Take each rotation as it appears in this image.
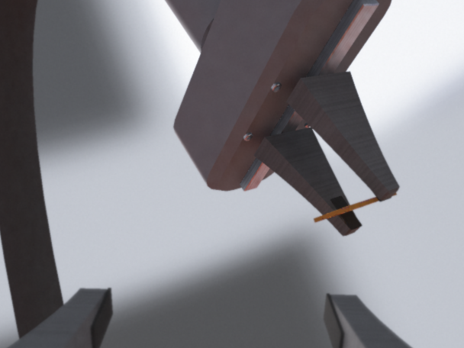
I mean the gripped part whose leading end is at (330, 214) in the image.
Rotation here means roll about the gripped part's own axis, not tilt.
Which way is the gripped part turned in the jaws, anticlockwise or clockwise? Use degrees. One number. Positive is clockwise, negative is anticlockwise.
20.3

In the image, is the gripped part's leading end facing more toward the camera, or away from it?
Toward

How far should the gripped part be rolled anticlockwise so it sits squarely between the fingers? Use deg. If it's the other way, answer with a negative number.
20.3
